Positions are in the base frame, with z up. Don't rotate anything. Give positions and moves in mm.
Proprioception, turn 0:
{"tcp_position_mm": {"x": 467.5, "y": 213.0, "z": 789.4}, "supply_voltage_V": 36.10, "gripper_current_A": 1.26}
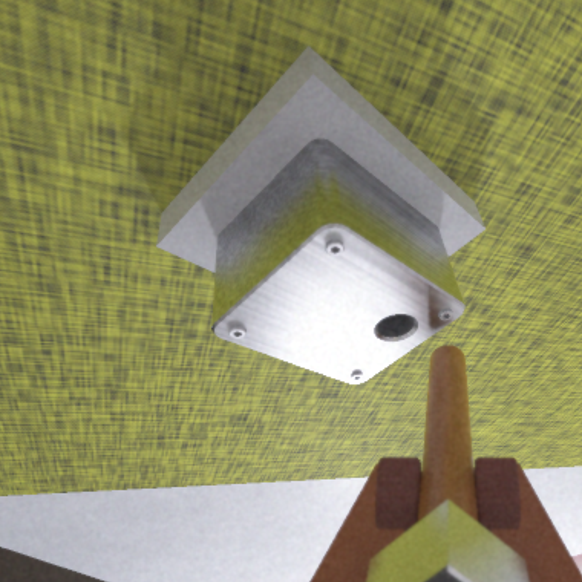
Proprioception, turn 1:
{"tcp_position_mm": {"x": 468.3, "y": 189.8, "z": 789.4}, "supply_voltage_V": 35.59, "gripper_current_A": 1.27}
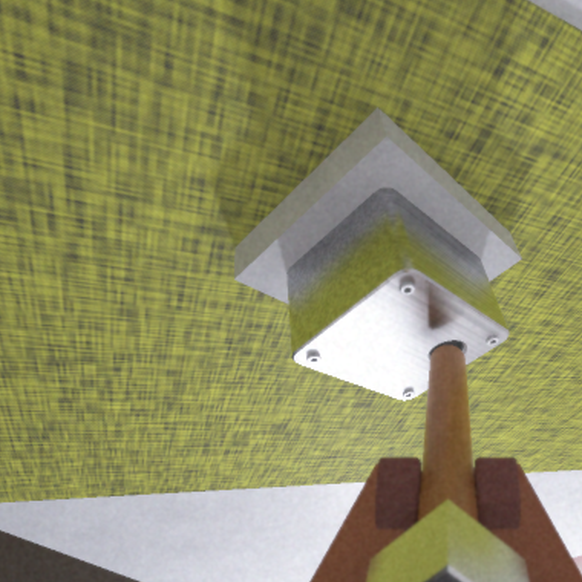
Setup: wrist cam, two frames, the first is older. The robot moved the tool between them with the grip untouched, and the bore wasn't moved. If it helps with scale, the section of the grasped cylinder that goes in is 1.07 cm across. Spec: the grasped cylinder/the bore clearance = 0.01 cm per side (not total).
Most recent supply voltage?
35.59 V
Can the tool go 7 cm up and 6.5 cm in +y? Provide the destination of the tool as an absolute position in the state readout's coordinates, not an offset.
{"x": 468.3, "y": 254.8, "z": 859.4}
